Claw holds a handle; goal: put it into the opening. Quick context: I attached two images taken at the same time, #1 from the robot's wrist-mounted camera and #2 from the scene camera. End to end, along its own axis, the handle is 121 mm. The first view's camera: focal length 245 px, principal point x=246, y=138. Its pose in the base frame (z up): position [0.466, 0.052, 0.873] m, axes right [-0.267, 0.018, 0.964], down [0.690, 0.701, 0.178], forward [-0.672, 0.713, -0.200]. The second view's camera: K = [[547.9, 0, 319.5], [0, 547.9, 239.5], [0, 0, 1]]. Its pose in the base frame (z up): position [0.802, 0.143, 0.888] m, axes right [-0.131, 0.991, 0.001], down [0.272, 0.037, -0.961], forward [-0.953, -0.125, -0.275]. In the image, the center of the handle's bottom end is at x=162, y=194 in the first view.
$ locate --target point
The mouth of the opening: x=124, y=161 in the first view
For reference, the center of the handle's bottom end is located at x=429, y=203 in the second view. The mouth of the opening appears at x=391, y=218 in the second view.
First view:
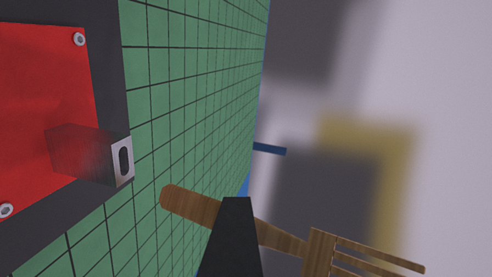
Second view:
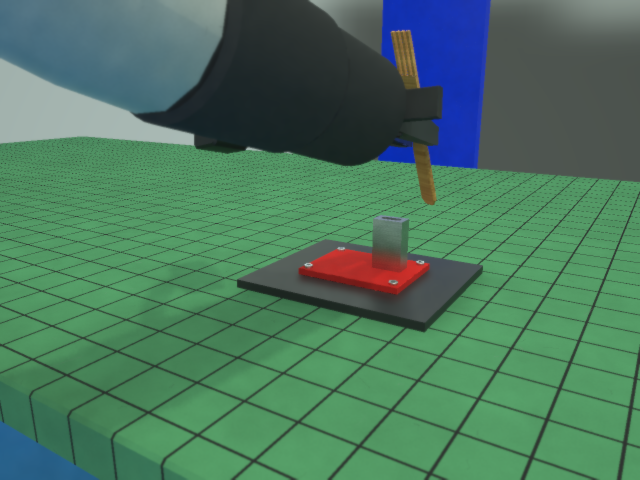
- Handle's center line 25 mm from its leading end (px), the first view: x=195, y=207
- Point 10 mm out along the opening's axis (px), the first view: x=142, y=165
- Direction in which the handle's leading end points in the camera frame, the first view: [-0.86, -0.16, 0.49]
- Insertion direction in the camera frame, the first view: [-0.96, -0.18, 0.20]
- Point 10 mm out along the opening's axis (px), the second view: x=391, y=205
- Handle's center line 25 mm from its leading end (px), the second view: x=424, y=171
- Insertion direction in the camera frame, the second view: [0.00, 0.96, 0.27]
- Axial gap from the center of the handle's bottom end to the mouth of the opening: 11.8 mm
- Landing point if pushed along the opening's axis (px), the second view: x=429, y=219
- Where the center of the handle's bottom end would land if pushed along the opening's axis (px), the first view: x=143, y=189
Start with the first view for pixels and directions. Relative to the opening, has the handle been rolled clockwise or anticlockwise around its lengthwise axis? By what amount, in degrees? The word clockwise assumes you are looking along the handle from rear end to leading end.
Clockwise, 31 deg
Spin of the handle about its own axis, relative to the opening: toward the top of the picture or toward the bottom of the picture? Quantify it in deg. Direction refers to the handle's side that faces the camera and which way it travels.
Up, 31 deg
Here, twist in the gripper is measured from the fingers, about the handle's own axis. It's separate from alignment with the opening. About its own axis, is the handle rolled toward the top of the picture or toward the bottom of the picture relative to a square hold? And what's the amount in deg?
Up, 31 deg
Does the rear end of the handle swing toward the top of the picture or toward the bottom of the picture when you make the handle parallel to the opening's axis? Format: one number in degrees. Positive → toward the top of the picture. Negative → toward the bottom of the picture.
5
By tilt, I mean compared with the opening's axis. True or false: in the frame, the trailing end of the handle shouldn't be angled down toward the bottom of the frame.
True
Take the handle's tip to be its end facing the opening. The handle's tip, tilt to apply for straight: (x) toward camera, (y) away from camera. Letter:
x
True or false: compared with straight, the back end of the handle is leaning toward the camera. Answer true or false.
true
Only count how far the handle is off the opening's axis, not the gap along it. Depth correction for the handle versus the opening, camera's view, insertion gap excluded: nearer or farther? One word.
nearer
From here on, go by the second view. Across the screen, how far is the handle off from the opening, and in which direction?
27.3 mm to the right
